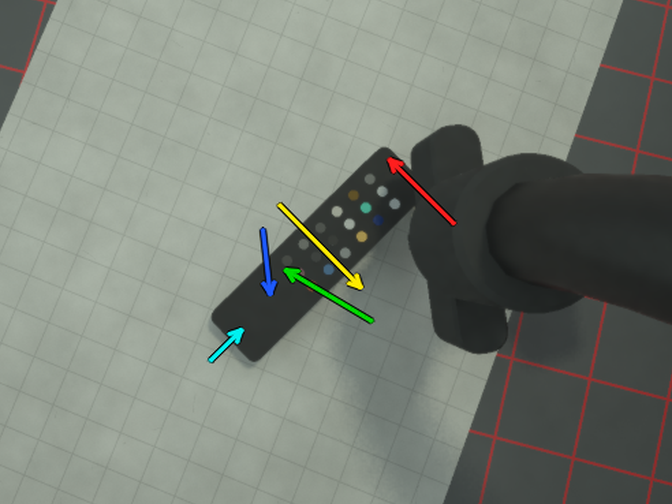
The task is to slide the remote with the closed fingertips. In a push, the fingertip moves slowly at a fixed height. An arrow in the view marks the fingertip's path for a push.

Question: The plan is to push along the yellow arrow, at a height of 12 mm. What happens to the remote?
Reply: It slides, and turns clockwise by about 35° (seen from above).
